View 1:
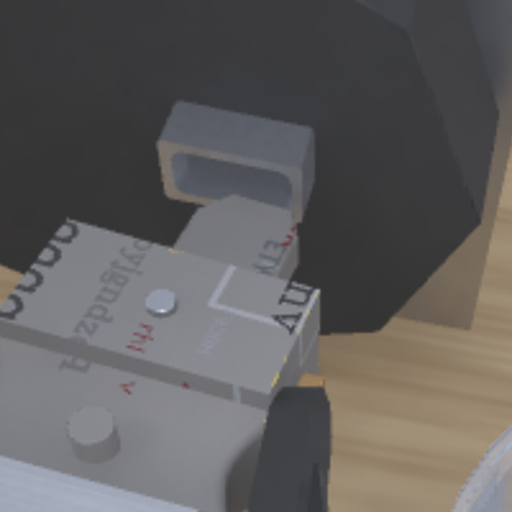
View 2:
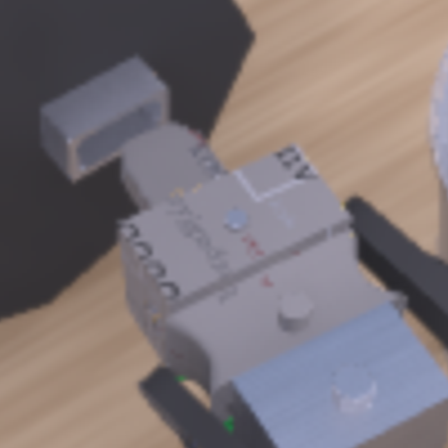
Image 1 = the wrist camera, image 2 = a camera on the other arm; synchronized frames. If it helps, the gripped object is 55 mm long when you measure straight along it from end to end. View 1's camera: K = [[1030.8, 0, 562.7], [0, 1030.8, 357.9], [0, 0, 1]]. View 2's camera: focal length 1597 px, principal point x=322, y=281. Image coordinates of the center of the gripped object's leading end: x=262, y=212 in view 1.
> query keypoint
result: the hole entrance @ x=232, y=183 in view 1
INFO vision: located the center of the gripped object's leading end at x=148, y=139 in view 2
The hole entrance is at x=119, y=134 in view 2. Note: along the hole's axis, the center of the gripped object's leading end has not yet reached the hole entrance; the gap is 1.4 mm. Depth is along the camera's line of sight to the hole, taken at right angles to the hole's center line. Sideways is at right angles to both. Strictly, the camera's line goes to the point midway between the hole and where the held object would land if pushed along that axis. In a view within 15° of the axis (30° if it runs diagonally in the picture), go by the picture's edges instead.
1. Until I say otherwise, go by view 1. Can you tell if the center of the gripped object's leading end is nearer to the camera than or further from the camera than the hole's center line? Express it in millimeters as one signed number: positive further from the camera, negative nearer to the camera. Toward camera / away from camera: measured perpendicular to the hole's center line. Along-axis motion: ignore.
1.3
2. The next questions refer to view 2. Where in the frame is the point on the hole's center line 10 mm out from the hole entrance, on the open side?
x=164, y=186
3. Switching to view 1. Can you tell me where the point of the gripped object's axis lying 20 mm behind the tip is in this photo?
x=187, y=342
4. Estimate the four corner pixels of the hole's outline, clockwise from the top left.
x=169, y=149, x=291, y=174, x=291, y=214, x=175, y=192
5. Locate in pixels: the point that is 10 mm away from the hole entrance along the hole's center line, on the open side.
x=207, y=250
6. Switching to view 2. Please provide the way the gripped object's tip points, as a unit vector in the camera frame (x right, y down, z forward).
[-0.52, -0.72, 0.46]
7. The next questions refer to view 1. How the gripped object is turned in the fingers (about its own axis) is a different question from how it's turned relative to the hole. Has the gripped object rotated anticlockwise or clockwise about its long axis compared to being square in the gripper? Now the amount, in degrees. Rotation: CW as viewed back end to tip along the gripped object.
11° clockwise
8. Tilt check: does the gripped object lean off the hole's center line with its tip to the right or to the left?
right
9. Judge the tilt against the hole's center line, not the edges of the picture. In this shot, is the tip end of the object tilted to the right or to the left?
It's tilted to the right.
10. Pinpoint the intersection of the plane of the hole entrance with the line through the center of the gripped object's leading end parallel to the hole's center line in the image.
x=265, y=203
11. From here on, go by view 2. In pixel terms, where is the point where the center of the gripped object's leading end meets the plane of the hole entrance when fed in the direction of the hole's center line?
x=141, y=132
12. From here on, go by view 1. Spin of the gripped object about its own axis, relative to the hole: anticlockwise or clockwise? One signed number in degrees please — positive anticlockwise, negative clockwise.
1
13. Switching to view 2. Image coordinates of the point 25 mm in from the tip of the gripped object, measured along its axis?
x=243, y=275
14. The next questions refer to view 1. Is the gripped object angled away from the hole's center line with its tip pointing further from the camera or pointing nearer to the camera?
further
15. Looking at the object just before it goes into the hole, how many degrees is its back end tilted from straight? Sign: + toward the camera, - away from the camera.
+2°
